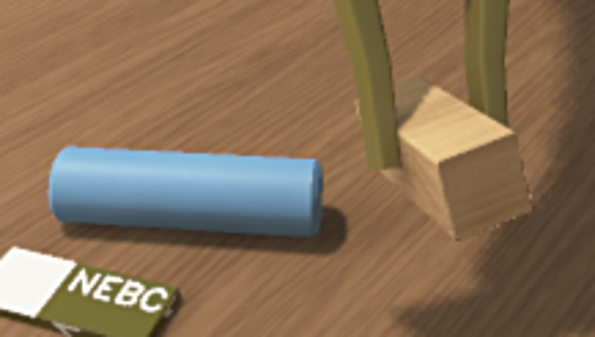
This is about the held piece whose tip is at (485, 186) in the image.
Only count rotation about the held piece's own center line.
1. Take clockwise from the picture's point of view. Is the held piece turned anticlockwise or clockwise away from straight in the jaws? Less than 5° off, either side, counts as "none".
Anticlockwise
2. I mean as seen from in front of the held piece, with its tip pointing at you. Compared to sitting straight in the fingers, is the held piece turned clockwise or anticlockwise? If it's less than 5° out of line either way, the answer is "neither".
Anticlockwise
